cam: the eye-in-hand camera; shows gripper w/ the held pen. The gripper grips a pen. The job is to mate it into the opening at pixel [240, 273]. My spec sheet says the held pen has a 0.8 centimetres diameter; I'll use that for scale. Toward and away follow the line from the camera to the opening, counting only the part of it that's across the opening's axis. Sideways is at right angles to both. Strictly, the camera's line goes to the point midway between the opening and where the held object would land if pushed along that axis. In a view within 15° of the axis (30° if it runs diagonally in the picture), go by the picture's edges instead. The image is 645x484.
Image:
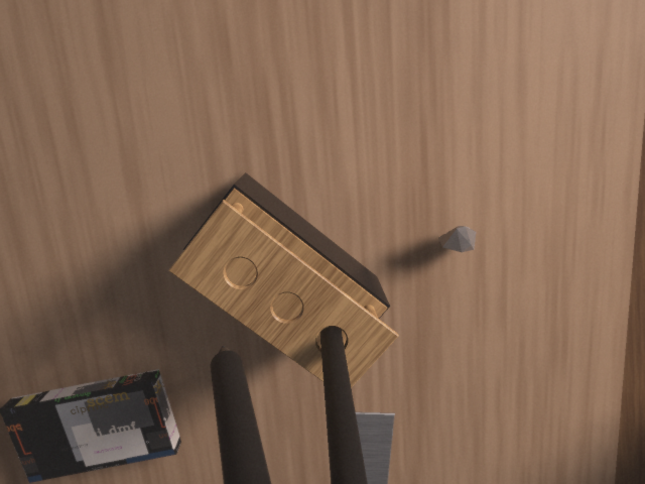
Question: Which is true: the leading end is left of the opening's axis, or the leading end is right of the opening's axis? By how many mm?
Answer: 2.9 mm right
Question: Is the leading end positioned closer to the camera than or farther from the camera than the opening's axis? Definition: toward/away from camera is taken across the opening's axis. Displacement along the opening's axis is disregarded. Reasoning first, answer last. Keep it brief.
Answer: Leading end at [223, 347], opening at [240, 273]
Gap along the axis ≈ 38.6 mm
Pushed straight in, it lands at [240, 296]
Its miss has a component of 21.7 px farther from the camera
Scale that way ≈ 2.74 px/mm
Offset = 21.7 / 2.74 = 7.9 mm
=> Farther
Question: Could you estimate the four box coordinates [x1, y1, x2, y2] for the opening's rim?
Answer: [224, 258, 256, 287]
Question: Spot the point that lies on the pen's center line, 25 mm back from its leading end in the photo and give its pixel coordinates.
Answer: [232, 398]
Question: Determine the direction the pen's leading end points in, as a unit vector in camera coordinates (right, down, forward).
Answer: [-0.27, -0.27, 0.93]
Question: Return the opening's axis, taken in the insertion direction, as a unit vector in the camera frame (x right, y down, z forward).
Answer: [-0.04, -0.25, 0.97]
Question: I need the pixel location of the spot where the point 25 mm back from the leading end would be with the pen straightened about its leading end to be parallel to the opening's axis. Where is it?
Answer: [205, 398]
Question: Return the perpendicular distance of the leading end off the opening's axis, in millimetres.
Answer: 8.4
